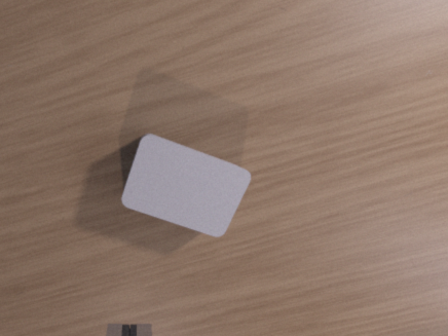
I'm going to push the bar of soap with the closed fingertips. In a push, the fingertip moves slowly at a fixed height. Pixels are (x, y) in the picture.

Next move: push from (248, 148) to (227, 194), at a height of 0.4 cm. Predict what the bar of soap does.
It slides, and turns clockwise by about 25° (seen from above).
